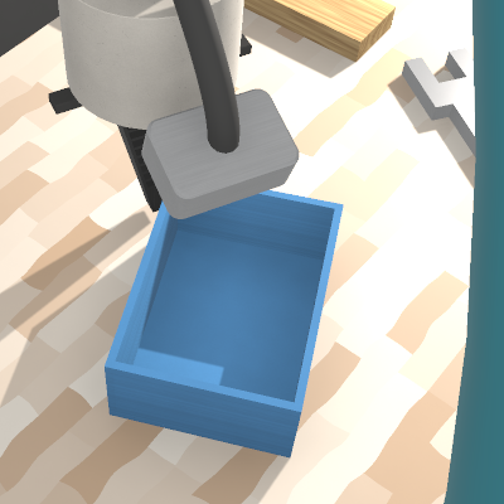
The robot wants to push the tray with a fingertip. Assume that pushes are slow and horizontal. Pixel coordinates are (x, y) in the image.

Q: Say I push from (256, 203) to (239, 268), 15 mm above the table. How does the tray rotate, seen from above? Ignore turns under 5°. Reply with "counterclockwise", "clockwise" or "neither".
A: neither
